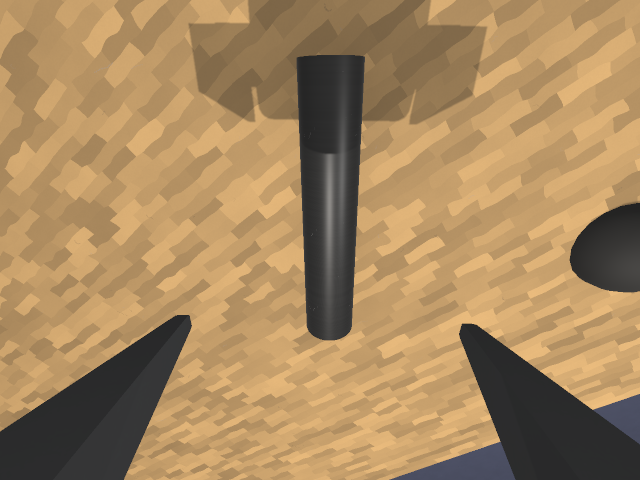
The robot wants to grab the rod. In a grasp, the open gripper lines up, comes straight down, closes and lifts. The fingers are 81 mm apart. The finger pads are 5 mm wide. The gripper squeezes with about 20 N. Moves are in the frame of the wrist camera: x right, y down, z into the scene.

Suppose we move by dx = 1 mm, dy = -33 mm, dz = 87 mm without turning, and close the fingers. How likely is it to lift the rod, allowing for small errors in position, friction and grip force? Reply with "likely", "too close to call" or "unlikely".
unlikely

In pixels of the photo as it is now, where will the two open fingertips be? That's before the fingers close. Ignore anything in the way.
[255, 224] and [393, 227]

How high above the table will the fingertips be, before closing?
29 mm

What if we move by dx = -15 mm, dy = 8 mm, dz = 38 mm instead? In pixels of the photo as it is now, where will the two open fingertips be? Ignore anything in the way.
[193, 316] and [384, 322]

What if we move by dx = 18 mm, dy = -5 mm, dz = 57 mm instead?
[277, 280] and [444, 284]
